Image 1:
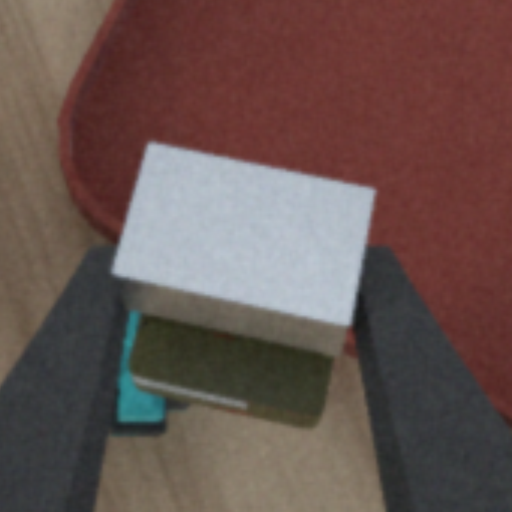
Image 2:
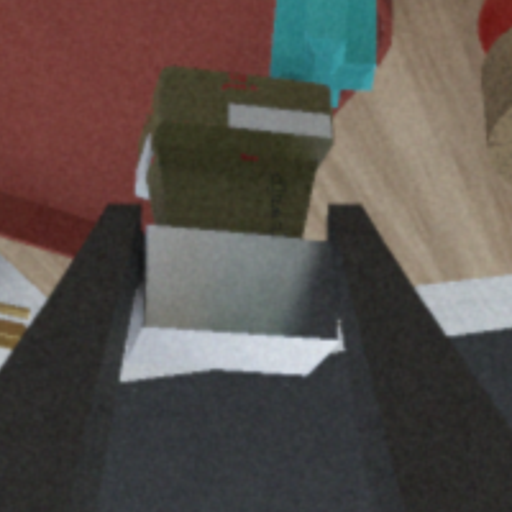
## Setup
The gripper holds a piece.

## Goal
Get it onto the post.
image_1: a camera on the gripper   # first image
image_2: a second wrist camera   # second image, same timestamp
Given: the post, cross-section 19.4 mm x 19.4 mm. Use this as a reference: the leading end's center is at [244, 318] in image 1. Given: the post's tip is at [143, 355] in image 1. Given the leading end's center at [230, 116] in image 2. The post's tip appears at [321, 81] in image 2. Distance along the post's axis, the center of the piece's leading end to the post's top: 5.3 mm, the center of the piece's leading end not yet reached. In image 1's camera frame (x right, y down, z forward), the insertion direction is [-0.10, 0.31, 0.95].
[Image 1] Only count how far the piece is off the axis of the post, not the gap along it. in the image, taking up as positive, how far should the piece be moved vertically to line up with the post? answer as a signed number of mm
-6 mm
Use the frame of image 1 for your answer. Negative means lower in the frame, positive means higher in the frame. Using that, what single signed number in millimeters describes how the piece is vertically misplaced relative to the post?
+6 mm
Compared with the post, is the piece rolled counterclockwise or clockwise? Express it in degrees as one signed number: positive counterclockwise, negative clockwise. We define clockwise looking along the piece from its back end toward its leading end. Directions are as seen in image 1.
-13
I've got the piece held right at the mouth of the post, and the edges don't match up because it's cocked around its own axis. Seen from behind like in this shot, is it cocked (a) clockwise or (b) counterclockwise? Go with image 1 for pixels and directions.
a
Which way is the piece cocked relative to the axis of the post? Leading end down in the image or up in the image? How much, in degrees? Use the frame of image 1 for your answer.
9° down
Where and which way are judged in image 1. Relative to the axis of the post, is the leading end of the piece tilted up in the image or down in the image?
down
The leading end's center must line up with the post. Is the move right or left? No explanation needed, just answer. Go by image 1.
left
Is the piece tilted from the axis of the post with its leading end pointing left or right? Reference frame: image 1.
right
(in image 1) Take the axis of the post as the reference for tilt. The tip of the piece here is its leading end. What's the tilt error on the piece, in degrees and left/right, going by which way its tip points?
5° right
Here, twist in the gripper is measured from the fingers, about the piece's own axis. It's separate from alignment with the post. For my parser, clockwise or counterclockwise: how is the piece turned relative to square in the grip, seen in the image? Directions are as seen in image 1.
clockwise
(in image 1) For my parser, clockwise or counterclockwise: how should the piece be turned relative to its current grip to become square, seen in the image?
counterclockwise
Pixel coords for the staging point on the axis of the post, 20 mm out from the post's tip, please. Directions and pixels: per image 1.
[146, 344]
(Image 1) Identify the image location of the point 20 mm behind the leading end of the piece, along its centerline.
[244, 283]
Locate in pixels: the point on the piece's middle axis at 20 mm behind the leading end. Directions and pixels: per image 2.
[230, 215]
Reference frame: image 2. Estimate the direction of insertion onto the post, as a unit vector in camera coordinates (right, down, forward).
[0.10, -0.74, 0.67]
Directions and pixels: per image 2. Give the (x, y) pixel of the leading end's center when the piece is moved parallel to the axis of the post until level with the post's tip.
[233, 94]
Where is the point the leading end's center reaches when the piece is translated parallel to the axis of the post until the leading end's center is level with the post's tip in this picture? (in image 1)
[241, 321]
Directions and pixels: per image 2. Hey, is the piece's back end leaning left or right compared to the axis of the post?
right
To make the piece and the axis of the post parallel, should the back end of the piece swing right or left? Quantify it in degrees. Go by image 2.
6° left
